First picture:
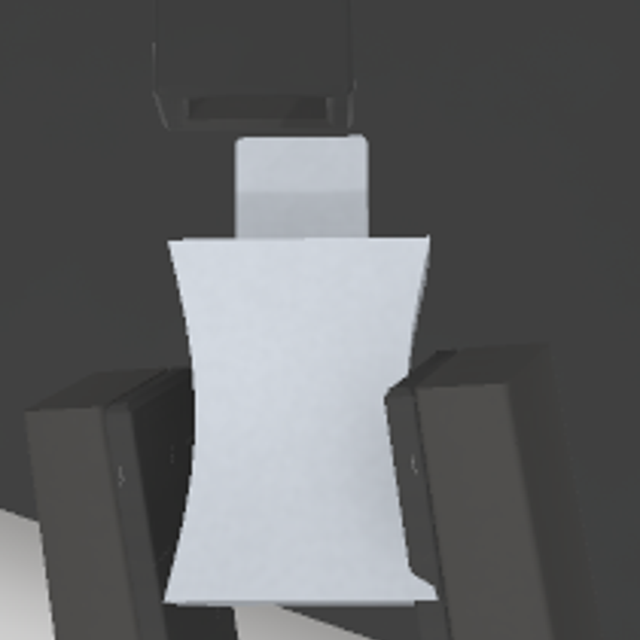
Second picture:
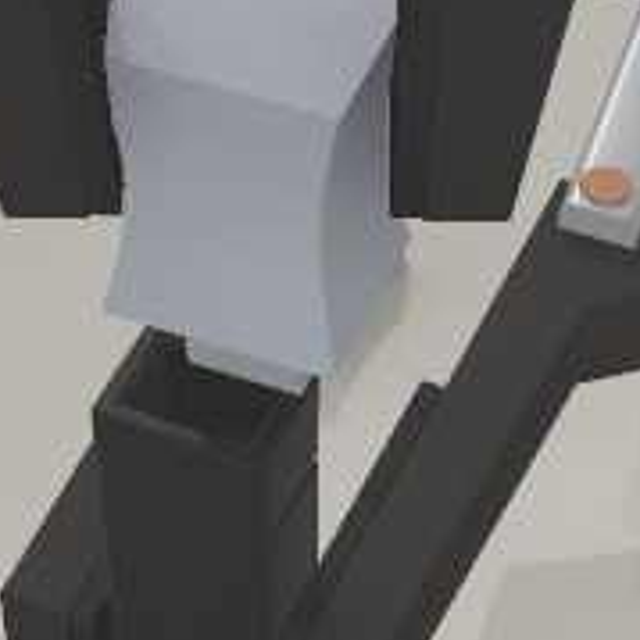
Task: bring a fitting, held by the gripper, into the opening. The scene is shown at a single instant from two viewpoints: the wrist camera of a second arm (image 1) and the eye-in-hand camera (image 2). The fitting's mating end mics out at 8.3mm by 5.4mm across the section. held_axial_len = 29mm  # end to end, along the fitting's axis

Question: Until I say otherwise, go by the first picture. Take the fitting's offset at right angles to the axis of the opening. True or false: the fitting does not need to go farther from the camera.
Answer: False

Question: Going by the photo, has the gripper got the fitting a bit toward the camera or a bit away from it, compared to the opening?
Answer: A bit toward the camera, 2.2 mm.

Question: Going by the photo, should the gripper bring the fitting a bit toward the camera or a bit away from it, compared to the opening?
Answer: A bit away from the camera, 2.2 mm.

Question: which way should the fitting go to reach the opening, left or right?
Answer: left
